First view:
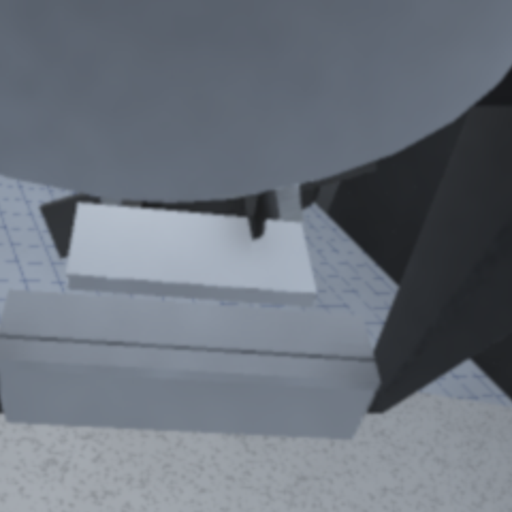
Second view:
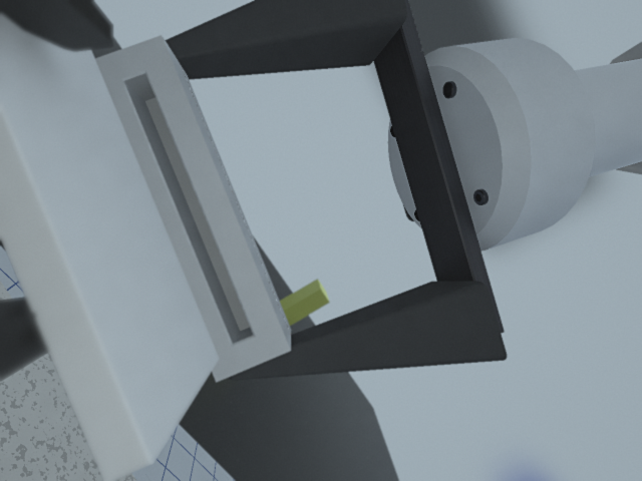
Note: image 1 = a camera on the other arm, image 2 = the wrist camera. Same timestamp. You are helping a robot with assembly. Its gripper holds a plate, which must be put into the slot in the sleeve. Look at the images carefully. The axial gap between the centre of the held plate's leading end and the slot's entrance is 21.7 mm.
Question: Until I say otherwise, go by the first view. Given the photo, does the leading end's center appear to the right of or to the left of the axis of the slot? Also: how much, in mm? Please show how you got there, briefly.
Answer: Leading end at (193, 291), slot at (187, 335)
Gap along the axis ≈ 21.7 mm
Pushed straight in, it lands at (195, 345)
Its miss has a component of 7.6 px right
Scale that way ≈ 4.02 px/mm
Offset = 7.6 / 4.02 = 1.9 mm
=> Right, 1.9 mm

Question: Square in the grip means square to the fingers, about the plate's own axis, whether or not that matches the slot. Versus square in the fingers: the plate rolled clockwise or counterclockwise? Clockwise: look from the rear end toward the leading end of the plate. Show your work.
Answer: Across its leading end, its midline runs from (66, 282) to (314, 300)
Square in the fingers, that would run from (78, 320) to (318, 260)
So it's rolled about 22° counterclockwise
=> Counterclockwise

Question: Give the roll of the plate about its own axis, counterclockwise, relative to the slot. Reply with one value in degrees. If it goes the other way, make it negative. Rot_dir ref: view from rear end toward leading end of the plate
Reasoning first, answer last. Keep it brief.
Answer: Across its leading end, its midline runs from (66, 282) to (314, 300)
Matched to the slot, that would run from (66, 282) to (314, 300)
So it's rolled about 0°
=> 0

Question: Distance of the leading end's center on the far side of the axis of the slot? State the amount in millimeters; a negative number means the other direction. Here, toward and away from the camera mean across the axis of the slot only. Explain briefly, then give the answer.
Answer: The first view: leading end at (193, 291), slot at (187, 335)
The second view: leading end at (137, 195), slot at (188, 209)
Let g be the gap along the axis, d the offset away from the first view's camera, and s the offset to the right in the first view
s ≈ 1.9 mm
In the first view it looks 11.5 mm out along the axis: 0.65 g - 0.76 d + 0.01 s = 11.5
In the second view it looks 9.4 mm out along the axis: 0.26 g + 0.82 d + 0.51 s = 9.4
Solving: g = 21.7 mm, d = 3.4 mm
=> 3.4

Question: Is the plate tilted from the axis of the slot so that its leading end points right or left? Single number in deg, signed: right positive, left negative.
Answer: 0

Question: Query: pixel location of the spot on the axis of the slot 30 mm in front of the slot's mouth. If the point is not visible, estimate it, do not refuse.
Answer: (185, 262)

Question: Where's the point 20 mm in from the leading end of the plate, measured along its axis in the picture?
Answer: (191, 248)

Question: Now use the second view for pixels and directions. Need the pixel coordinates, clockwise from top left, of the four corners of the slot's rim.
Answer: (123, 80), (144, 72), (253, 335), (232, 344)

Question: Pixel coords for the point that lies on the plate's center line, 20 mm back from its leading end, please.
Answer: (77, 177)

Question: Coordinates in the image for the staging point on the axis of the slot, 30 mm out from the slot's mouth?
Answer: (140, 194)

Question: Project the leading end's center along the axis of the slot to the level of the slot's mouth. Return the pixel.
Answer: (172, 205)
